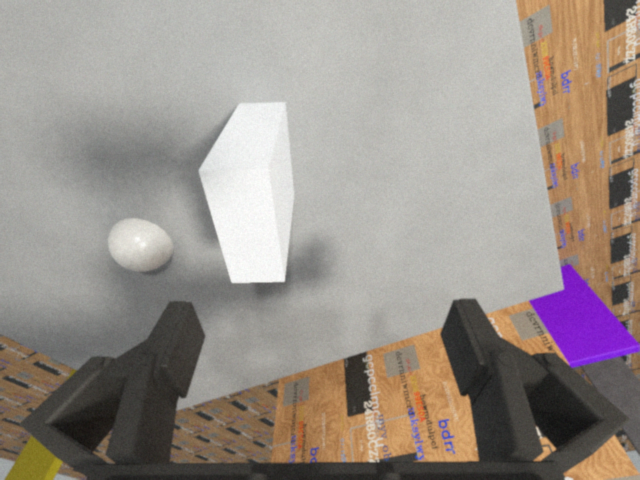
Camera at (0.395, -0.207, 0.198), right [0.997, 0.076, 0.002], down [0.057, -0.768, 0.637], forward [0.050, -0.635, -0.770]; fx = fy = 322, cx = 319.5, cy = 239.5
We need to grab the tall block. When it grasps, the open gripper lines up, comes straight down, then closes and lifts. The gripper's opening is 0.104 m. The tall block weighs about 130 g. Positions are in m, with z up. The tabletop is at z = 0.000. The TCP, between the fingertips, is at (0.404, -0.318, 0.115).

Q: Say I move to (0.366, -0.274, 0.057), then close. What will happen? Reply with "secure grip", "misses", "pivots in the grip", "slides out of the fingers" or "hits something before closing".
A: secure grip

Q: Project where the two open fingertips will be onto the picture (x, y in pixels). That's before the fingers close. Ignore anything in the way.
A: (134, 155) and (357, 152)
